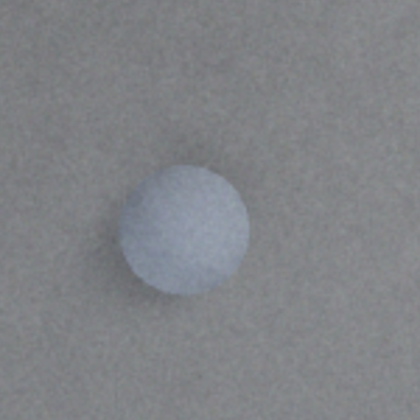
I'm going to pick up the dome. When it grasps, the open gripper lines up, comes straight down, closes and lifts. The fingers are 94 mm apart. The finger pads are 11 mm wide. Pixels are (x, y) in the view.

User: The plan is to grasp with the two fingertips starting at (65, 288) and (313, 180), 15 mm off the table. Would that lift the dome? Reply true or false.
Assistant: false
